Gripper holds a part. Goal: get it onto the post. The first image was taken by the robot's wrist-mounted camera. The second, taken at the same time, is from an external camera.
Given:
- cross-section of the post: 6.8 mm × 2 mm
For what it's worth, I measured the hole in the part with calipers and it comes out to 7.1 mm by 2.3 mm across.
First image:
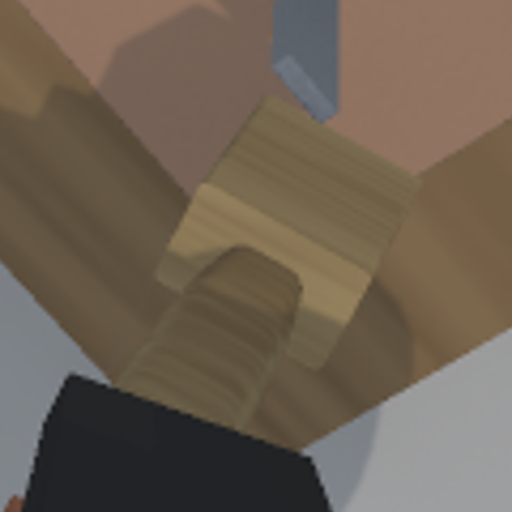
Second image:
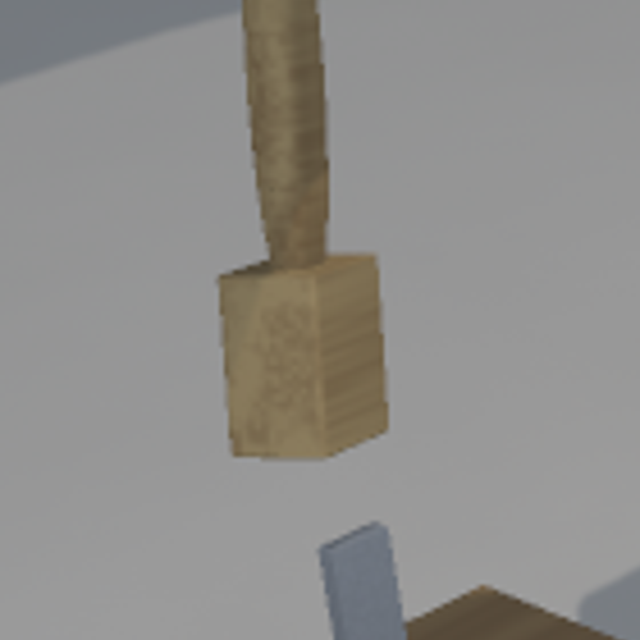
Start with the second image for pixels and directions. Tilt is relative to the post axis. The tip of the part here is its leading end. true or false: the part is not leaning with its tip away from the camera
true
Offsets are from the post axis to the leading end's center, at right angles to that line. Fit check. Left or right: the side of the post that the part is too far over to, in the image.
Left
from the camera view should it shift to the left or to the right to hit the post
to the right
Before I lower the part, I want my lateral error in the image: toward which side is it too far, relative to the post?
The left.
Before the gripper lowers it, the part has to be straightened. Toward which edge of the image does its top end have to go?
Left
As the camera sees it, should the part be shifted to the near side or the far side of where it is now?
the far side
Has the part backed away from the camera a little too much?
No
